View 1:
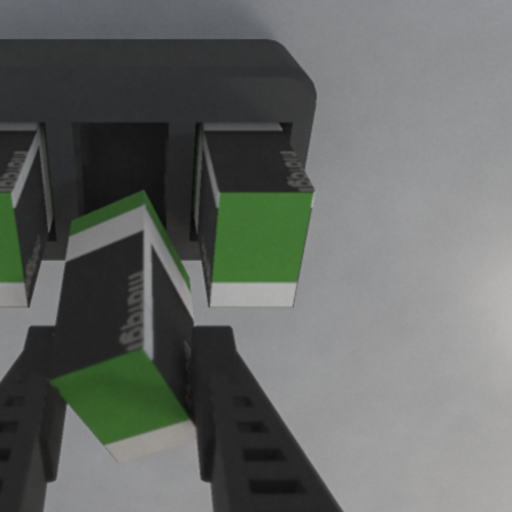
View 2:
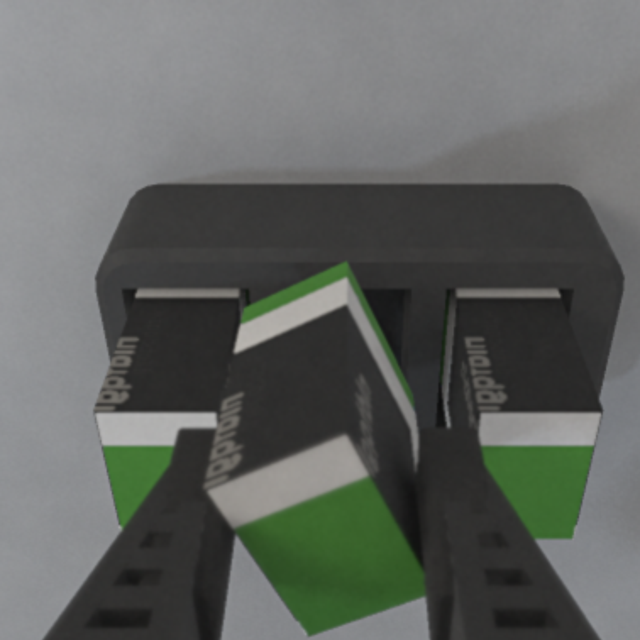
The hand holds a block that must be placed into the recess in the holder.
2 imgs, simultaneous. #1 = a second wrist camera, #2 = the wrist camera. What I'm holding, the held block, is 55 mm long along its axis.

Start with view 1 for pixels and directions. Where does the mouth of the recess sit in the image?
(121, 185)

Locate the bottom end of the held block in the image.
(133, 249)

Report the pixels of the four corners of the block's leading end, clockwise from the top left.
(71, 220), (143, 189), (189, 276), (123, 301)

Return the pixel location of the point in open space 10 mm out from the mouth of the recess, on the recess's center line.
(120, 201)

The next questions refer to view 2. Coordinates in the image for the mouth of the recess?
(347, 362)

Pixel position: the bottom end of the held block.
(331, 351)

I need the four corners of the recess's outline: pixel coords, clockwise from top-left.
(283, 288), (411, 288), (404, 427), (290, 427)

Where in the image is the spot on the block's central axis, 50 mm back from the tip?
(326, 521)

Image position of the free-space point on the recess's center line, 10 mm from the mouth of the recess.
(347, 390)

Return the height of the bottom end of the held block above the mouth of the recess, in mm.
14.0 mm

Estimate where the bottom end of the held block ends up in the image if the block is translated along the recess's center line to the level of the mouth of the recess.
(332, 312)

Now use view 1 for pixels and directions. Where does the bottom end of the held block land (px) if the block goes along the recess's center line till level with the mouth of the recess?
(133, 224)

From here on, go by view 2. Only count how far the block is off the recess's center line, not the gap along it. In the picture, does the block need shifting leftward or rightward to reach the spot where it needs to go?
It needs shifting rightward.

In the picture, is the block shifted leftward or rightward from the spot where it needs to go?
It's shifted leftward.

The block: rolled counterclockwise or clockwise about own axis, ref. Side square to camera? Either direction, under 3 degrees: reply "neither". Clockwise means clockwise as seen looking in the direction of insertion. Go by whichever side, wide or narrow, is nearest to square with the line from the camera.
Counterclockwise

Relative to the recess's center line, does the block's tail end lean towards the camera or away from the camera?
Towards

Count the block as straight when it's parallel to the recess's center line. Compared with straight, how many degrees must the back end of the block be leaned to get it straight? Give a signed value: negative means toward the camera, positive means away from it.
+5°

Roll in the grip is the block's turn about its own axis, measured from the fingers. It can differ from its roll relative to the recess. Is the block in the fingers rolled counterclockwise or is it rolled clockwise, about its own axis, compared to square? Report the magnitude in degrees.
Counterclockwise, 25 degrees

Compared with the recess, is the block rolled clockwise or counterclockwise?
Counterclockwise

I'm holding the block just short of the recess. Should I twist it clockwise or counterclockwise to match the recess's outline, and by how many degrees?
Clockwise, 25 degrees.

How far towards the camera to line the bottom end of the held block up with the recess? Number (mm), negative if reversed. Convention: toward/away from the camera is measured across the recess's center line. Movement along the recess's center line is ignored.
-11.3

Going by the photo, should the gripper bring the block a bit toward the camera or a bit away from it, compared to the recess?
A bit away from the camera, 11.3 mm.
